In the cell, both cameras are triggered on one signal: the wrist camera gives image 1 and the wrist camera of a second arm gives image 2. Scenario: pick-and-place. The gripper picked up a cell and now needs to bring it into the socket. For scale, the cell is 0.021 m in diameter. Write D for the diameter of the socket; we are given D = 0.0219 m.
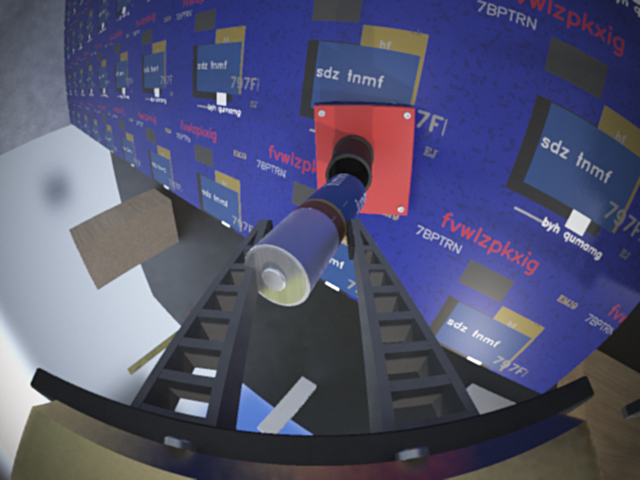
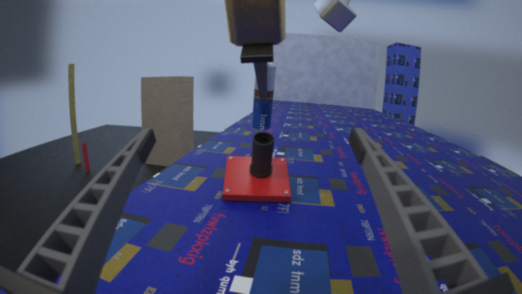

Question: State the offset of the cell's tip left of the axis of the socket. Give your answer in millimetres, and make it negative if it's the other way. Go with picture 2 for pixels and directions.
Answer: 4
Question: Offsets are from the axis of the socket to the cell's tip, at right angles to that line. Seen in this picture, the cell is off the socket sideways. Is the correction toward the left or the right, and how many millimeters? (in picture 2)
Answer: Toward the right, 4 mm
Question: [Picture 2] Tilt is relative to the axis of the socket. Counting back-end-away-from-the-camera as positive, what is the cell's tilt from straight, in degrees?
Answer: 12 degrees
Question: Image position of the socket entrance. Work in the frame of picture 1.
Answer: (348, 176)
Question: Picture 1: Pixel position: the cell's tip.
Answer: (345, 194)
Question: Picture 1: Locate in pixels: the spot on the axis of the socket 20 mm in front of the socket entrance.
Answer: (345, 189)
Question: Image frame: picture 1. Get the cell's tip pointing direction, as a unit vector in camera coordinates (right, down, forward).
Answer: [0.36, -0.47, 0.81]
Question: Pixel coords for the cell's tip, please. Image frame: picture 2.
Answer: (261, 126)
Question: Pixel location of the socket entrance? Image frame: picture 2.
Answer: (263, 137)
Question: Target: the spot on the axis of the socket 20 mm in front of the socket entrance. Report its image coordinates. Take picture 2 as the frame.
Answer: (264, 123)
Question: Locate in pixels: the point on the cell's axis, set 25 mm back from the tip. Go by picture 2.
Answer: (262, 105)
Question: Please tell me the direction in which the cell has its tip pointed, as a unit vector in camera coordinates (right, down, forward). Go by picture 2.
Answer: [-0.07, 0.89, 0.46]
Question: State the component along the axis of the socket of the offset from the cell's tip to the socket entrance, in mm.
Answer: 16 mm
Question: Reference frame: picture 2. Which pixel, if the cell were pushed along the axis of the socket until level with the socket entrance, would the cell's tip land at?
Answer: (260, 137)
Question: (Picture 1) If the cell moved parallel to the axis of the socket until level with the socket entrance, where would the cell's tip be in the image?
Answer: (347, 183)
